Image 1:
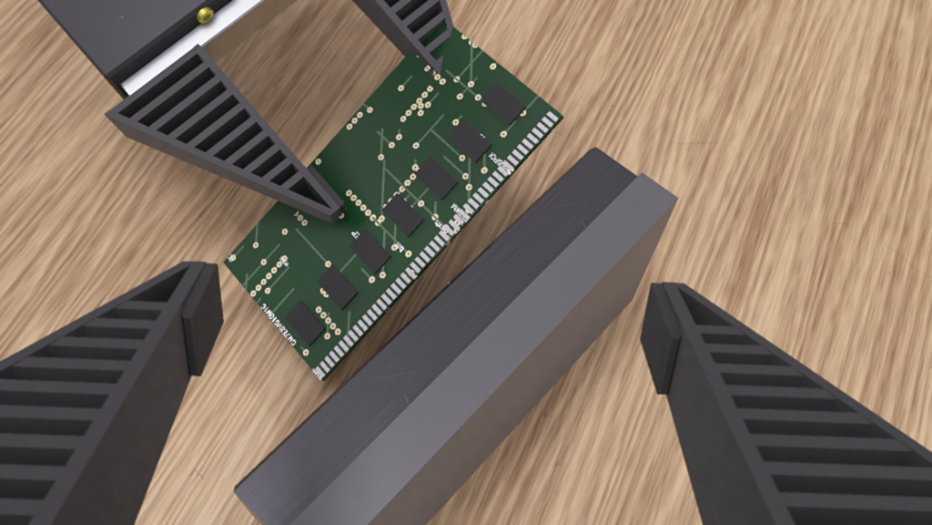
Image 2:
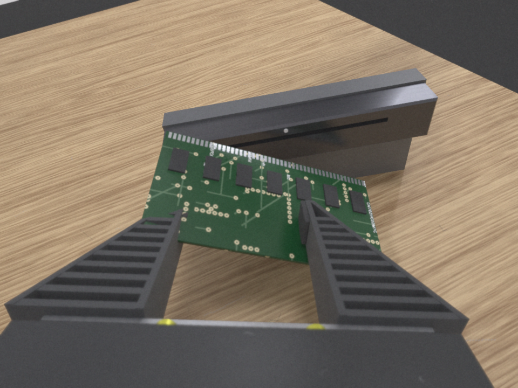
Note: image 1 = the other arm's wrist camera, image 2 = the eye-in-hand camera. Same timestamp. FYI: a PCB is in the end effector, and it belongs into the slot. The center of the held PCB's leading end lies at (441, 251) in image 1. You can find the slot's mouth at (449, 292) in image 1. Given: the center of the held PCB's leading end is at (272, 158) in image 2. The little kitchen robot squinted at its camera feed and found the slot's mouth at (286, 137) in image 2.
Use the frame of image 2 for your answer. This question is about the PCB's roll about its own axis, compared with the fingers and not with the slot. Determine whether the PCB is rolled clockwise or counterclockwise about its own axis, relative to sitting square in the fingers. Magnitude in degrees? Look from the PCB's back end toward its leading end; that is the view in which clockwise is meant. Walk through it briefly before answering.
Across its leading end, its midline runs from (172, 133) to (359, 180)
Square in the fingers, that would run from (172, 153) to (370, 163)
So it's rolled about 16° clockwise
So: 16° clockwise
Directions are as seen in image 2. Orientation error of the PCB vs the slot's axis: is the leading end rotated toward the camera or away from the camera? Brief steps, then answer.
Leading end at (272, 158)
50 mm back along its center line: (274, 252)
If it were straight, that would be at (290, 244)
The difference has a component of 5.1 px away from the camera
At about 1.51 px/mm, that's 5.1 / 1.51 = 3.4 mm
Its back end leans asin(3.4 / 50) = 4° that way, so its leading end points toward the camera
So: Toward
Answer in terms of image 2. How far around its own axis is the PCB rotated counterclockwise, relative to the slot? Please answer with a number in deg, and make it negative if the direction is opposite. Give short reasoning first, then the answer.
Across its leading end, its midline runs from (172, 133) to (359, 180)
Matched to the slot, that would run from (176, 166) to (374, 150)
So it's rolled about 26° clockwise
So: -26
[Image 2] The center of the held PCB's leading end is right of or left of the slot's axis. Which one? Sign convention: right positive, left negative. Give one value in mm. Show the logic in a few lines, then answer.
Leading end at (272, 158), slot at (286, 137)
Gap along the axis ≈ 11.2 mm
Pushed straight in, it lands at (269, 144)
Its miss has a component of 18.2 px left
Scale that way ≈ 2.03 px/mm
Offset = 18.2 / 2.03 = 9.0 mm
So: -9.0
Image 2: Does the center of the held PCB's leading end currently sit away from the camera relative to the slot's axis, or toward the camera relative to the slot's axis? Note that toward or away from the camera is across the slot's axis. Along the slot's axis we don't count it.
Away
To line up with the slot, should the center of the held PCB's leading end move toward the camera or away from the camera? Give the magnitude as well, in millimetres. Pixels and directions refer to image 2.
1.6 mm toward
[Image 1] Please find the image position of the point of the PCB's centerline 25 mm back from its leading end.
(386, 196)
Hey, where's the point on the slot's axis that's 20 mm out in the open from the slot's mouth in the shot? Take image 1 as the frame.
(396, 247)
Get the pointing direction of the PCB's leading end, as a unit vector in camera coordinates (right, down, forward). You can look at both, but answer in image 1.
[0.65, 0.64, -0.42]
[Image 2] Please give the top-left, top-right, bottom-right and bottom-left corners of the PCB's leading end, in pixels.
(172, 131), (359, 179), (358, 181), (172, 134)
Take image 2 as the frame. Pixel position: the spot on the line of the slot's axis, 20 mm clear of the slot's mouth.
(293, 163)
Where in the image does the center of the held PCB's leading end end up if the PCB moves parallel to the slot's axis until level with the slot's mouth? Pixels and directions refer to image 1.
(471, 275)
